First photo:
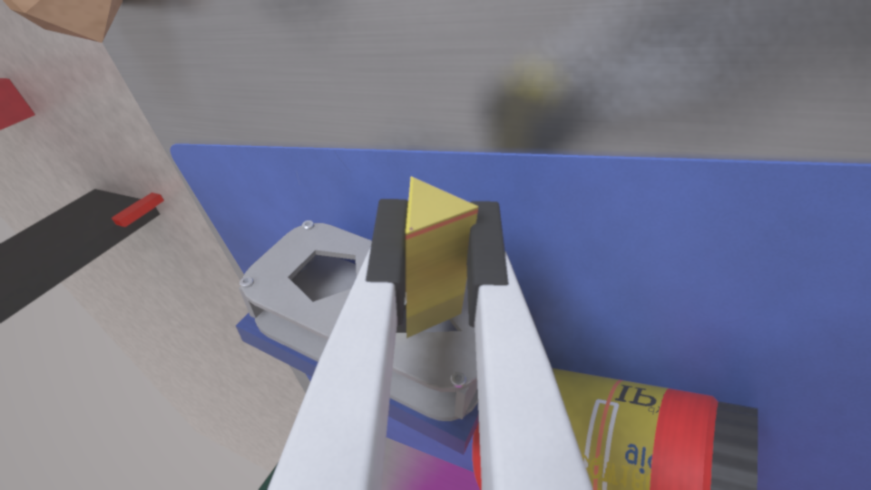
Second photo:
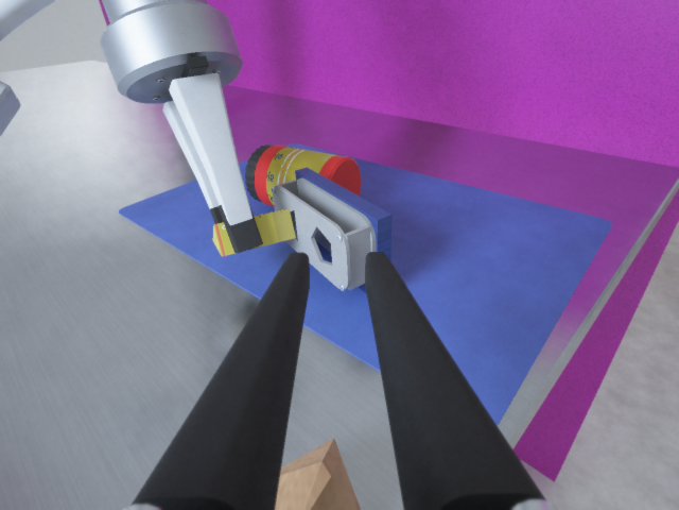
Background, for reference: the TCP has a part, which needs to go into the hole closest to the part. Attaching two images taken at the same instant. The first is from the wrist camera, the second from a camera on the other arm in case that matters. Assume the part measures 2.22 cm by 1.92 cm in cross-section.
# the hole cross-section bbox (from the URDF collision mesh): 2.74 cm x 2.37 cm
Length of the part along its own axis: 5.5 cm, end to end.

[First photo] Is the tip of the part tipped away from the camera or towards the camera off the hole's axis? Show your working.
Tip at (426, 312)
50 mm back along its center line: (431, 216)
If it were straight, that would be at (426, 204)
The difference has a component of 11.2 px towards the camera
At about 2.24 px/mm, that's 11.2 / 2.24 = 5.0 mm
Its tail end leans asin(5.0 / 50) = 6° that way, so its tip points away from the camera
Final answer: Away

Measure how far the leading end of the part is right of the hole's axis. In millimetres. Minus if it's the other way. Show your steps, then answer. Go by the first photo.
Tip at (426, 312), hole at (422, 314)
Gap along the axis ≈ 1.0 mm
Pushed straight in, it lands at (426, 313)
Its miss has a component of 3.4 px right
Scale that way ≈ 2.74 px/mm
Offset = 3.4 / 2.74 = 1.2 mm
Final answer: 1.2

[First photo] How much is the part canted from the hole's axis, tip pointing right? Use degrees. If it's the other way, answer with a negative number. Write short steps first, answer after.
Tip at (426, 312)
50 mm back along its center line: (431, 216)
If it were straight, that would be at (426, 204)
The difference has a component of 4.8 px right
At about 3.5 px/mm, that's 4.8 / 3.5 = 1.4 mm
Its tail end leans asin(1.4 / 50) = 2° that way, so its tip points left
Final answer: -2

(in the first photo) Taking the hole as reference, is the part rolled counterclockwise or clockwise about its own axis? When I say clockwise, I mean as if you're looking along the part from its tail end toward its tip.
Counterclockwise

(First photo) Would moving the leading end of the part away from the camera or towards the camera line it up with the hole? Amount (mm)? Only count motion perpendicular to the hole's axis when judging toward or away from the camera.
0.2 mm towards
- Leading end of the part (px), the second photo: (289, 223)
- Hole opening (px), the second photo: (291, 222)
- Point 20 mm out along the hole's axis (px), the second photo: (266, 231)
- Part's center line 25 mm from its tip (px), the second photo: (257, 231)
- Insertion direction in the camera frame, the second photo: [0.83, -0.34, 0.44]
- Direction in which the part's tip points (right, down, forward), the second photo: [0.87, -0.25, 0.43]
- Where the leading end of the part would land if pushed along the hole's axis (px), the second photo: (290, 223)

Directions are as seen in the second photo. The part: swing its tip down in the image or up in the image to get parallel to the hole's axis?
Up

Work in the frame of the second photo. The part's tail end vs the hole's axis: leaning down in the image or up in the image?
Up

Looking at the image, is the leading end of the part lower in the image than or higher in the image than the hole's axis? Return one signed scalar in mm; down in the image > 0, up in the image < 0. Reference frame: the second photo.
0.1

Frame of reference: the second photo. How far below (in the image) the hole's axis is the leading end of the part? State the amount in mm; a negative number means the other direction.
0.1

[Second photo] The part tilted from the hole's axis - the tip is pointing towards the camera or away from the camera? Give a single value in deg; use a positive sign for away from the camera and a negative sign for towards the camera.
-1
